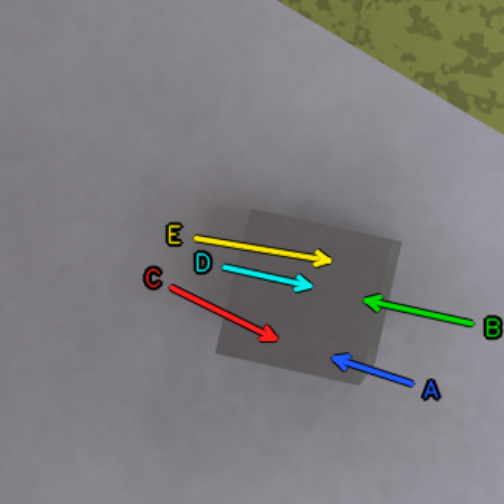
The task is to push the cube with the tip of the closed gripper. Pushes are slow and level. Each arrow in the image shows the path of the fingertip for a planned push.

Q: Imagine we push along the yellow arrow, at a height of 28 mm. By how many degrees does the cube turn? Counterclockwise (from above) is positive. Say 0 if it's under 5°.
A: -28
